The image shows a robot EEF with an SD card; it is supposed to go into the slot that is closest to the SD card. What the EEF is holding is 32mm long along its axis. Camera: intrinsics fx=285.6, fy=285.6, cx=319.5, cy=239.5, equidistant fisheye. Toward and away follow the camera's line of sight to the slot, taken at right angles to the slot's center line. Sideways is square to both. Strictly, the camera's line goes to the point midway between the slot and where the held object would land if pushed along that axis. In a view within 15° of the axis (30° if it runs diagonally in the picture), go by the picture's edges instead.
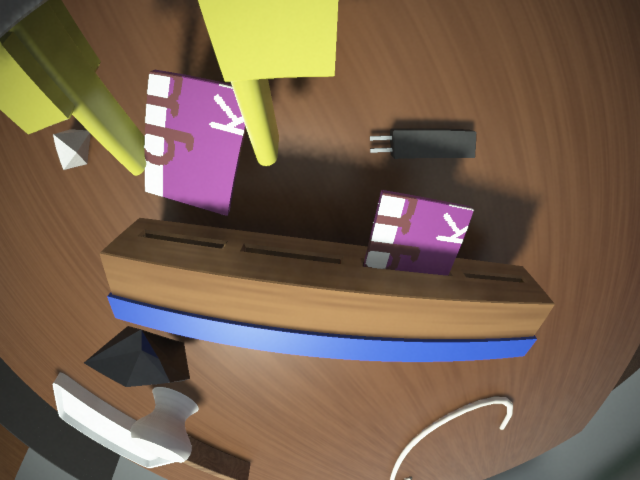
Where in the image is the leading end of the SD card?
[186, 201]
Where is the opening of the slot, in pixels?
[180, 238]
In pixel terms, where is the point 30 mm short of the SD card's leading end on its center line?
[198, 87]
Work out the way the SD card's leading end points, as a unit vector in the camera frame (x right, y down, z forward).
[-0.33, 0.70, 0.63]
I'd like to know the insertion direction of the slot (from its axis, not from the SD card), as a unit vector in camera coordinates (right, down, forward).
[-0.14, 0.87, 0.48]
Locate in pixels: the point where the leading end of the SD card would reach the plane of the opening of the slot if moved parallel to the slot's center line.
[188, 232]
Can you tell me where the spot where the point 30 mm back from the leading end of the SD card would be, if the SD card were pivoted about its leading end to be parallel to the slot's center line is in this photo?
[186, 82]
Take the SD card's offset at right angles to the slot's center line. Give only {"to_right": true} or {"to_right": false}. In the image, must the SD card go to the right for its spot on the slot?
{"to_right": false}
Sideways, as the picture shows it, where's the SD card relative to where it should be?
Too far right
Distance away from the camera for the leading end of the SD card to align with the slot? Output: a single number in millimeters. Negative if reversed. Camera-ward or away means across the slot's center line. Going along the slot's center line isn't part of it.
-3
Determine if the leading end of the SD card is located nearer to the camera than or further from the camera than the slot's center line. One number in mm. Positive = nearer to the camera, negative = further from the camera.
-3
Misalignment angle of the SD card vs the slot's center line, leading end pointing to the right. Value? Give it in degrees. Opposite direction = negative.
-5
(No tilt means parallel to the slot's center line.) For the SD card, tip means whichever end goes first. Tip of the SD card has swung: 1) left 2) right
1
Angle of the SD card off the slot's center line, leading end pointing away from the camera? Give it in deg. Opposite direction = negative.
16
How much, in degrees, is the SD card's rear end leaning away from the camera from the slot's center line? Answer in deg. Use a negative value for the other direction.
-16
